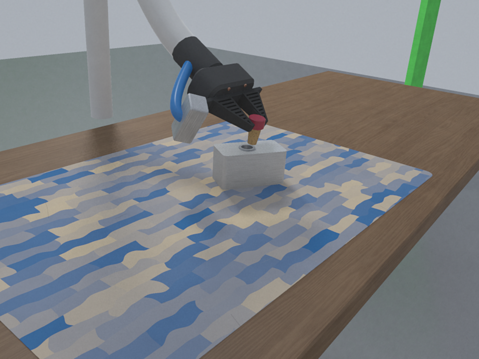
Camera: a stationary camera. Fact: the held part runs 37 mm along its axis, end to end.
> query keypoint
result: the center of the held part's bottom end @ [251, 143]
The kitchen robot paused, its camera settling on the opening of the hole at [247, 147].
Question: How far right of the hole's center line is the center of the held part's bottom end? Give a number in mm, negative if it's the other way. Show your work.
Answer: Lower end at [251, 143], hole at [247, 147]
Gap along the axis ≈ 10.8 mm
Pushed straight in, it lands at [251, 150]
Its miss has a component of 4.6 px right
Scale that way ≈ 0.73 px/mm
Offset = 4.6 / 0.73 = 6.3 mm
Answer: +6.3
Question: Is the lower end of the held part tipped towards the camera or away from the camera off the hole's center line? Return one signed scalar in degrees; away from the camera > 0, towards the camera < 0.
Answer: +5
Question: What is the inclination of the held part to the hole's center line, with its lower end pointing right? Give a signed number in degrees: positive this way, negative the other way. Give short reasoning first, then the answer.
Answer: Lower end at [251, 143]
30 mm back along its center line: [256, 122]
If it were straight, that would be at [253, 121]
The difference has a component of 2.9 px right
At about 0.76 px/mm, that's 2.9 / 0.76 = 3.8 mm
Its top leans asin(3.8 / 30) = 7° that way, so its lower end points left
Answer: -7
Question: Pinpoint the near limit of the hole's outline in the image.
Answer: [246, 149]
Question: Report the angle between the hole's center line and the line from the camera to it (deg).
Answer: 70
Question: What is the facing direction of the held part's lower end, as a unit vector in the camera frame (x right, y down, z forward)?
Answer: [-0.18, 0.86, 0.48]
